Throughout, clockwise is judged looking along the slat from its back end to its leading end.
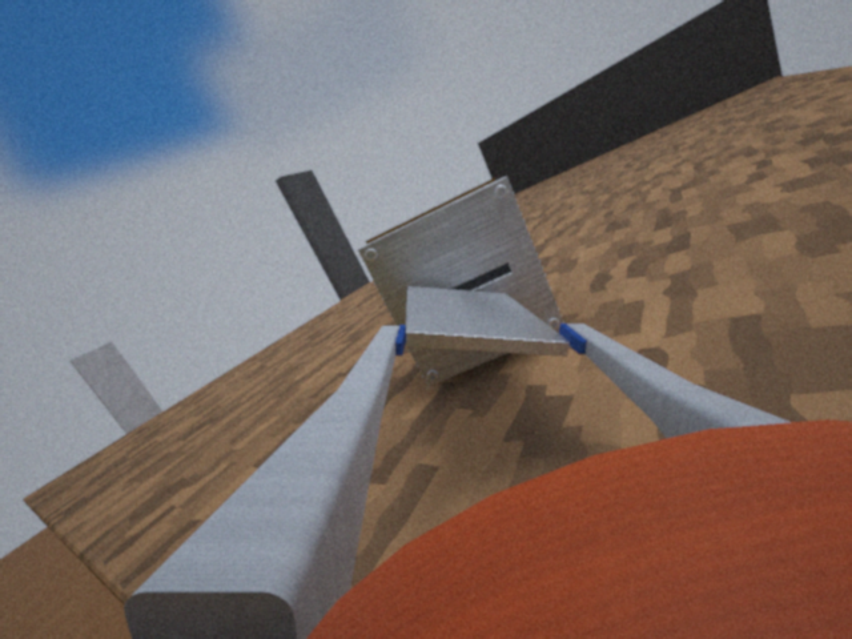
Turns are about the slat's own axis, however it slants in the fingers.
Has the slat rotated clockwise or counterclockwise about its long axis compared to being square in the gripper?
clockwise
